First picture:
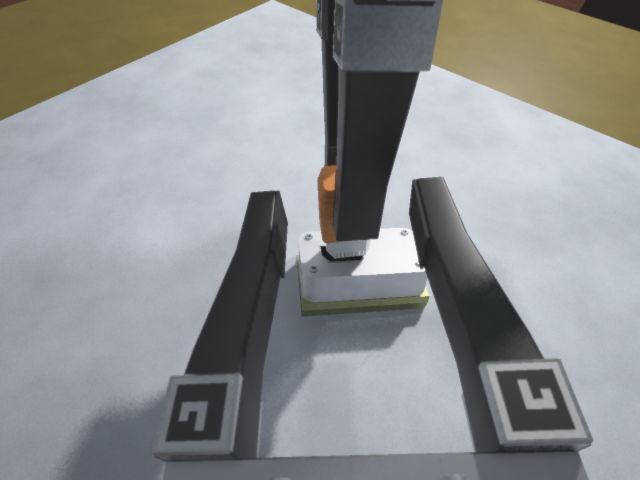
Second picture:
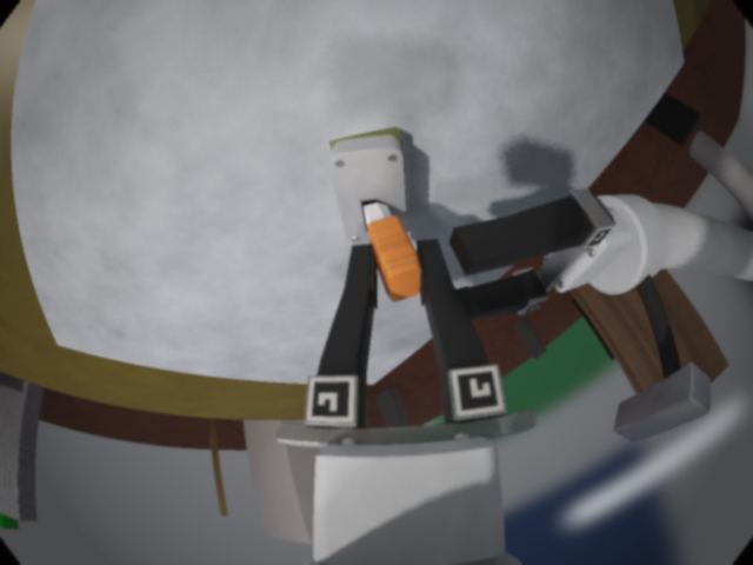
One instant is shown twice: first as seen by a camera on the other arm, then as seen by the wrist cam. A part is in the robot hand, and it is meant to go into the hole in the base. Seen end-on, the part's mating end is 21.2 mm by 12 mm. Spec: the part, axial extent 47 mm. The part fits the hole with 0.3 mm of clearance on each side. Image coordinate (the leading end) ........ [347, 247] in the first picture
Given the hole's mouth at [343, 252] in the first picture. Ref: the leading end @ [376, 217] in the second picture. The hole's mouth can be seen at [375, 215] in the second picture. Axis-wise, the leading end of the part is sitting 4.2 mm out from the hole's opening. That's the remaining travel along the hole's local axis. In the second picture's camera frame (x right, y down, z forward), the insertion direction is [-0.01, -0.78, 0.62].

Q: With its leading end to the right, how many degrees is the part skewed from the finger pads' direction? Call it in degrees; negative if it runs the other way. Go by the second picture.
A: -15
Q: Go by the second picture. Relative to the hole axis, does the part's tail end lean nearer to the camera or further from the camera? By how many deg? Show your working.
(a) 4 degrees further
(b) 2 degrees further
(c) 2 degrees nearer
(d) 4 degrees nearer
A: Leading end at [376, 217]
30 mm back along its center line: [393, 258]
If it were straight, that would be at [377, 257]
The difference has a component of 2.7 px further from the camera
At about 1.45 px/mm, that's 2.7 / 1.45 = 1.9 mm
Its tail end leans asin(1.9 / 30) = 4° that way, so its leading end points nearer to the camera
So: a
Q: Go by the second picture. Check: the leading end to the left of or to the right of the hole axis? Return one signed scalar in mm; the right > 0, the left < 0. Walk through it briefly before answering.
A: Leading end at [376, 217], hole at [375, 215]
Gap along the axis ≈ 4.2 mm
Pushed straight in, it lands at [376, 213]
Its miss has a component of 1.4 px to the right
Scale that way ≈ 1.79 px/mm
Offset = 1.4 / 1.79 = 0.8 mm
So: 0.8
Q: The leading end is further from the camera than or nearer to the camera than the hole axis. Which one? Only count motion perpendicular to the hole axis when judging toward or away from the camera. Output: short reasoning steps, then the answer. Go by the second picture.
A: The second picture: leading end at [376, 217], hole at [375, 215]
The first picture: leading end at [347, 247], hole at [343, 252]
Let g be the gap along the axis, d the offset away from the second picture's camera, and s the offset to the right in the second picture
s ≈ 0.8 mm
In the second picture it looks 1.0 mm out along the axis: 0.61 g + 0.79 d = 1.0
In the first picture it looks 3.0 mm out along the axis: 0.79 g - 0.07 d - 0.61 s = 3.0
Solving: g = 4.2 mm, d = -2.0 mm
So: nearer
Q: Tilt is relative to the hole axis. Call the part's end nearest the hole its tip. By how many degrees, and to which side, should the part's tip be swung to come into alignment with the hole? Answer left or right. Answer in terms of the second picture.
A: 15 degrees, right
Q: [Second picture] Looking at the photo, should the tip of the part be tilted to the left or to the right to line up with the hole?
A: To the right.
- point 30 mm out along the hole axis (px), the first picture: [347, 200]
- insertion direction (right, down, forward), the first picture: [-0.03, 0.80, 0.59]
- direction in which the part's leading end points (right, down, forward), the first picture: [0.03, 0.62, 0.79]
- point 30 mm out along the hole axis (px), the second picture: [375, 254]
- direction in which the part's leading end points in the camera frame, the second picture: [-0.27, -0.79, 0.55]
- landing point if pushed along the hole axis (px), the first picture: [347, 253]
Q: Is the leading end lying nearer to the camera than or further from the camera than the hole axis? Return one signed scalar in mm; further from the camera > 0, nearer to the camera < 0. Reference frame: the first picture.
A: -0.6
